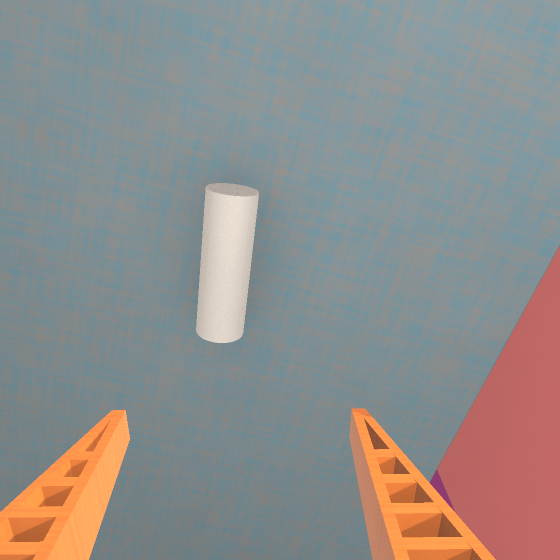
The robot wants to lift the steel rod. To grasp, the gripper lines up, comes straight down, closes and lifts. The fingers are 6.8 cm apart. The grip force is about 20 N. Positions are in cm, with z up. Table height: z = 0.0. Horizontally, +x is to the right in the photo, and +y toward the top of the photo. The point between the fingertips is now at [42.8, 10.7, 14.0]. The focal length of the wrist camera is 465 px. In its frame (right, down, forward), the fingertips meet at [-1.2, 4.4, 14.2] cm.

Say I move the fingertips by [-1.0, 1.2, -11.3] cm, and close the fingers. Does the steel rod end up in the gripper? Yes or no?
No

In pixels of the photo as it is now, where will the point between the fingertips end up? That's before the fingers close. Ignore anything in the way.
[233, 258]

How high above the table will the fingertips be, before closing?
2.6 cm
